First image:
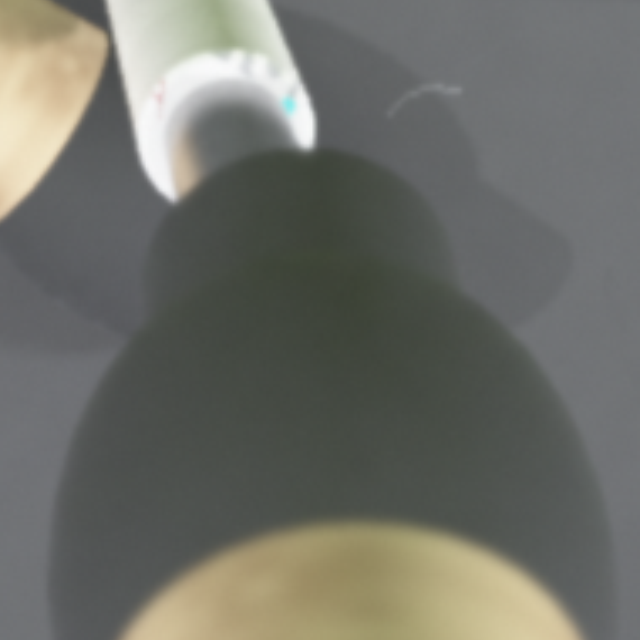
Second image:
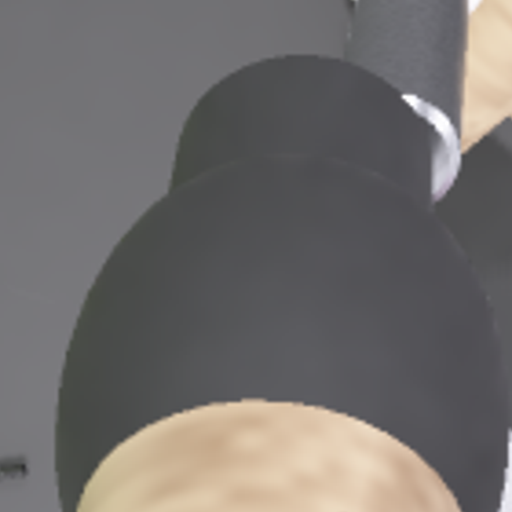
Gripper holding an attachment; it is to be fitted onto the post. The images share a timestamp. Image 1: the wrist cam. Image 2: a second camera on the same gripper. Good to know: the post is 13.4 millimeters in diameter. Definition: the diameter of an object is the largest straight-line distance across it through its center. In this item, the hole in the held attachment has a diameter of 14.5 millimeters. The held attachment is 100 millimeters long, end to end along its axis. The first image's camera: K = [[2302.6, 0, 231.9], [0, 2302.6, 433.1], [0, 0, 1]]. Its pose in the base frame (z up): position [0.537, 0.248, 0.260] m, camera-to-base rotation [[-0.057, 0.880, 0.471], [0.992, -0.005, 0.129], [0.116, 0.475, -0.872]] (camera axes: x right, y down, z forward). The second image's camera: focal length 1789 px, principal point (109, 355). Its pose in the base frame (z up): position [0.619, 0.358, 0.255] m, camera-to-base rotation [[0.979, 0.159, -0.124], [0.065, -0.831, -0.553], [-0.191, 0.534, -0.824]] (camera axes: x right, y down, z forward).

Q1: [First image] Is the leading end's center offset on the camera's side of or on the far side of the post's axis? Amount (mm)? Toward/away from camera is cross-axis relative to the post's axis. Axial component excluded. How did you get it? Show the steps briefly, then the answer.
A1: The first image: leading end at (299, 290), post at (301, 372)
The second image: leading end at (303, 166), post at (391, 160)
Let g be the gap along the axis, d the offset away from the first image's camera, and s the offset to the right in the first image
s ≈ 1.9 mm
In the first image it looks -6.3 mm out along the axis: 0.47 g + 0.88 d - 0.01 s = -6.3
In the second image it looks 1.7 mm out along the axis: 0.44 g - 0.29 d - 0.85 s = 1.7
Solving: g = 2.1 mm, d = -8.3 mm
Answer: 8.3 mm to the camera's side
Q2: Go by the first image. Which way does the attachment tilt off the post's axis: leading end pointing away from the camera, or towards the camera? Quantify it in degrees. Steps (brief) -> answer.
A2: Leading end at (299, 290)
30 mm back along its center line: (321, 499)
If it were straight, that would be at (361, 475)
The difference has a component of 12.1 px away from the camera
At about 12.54 px/mm, that's 12.1 / 12.54 = 1.0 mm
Its tail end leans asin(1.0 / 30) = 2° that way, so its leading end points towards the camera
Answer: 2 deg towards
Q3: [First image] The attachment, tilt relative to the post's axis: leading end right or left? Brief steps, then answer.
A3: Leading end at (299, 290)
30 mm back along its center line: (321, 499)
If it were straight, that would be at (361, 475)
The difference has a component of 45.1 px left
At about 14.68 px/mm, that's 45.1 / 14.68 = 3.1 mm
Its tail end leans asin(3.1 / 30) = 6° that way, so its leading end points right
Answer: right
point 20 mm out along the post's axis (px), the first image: (339, 494)
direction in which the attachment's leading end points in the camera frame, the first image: [-0.03, -0.53, 0.85]
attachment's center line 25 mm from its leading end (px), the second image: (289, 317)
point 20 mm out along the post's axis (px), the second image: (377, 259)
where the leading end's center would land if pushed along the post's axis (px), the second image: (305, 157)
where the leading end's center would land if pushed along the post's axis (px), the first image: (295, 279)
